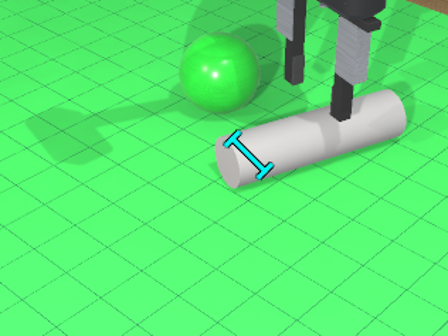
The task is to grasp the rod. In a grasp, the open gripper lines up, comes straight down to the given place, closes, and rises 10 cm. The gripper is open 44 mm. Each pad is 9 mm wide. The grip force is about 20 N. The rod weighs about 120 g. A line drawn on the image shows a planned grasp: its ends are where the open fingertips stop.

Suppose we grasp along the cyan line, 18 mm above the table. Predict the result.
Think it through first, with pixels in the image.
Open fingertips: (232, 138) and (264, 171)
Way in: clear.
The fingers overlap it by 18 mm from their tips.
Width at the pads: 35 mm
Once gripped, the pads press on it about 5° from head-on.
Weight: about 120 g
Center of mass: (312, 136), 51 mm horizontally from the middle of where it's gripped
The pads can hold that.
Answer: It's held firmly, and lifts cleanly.
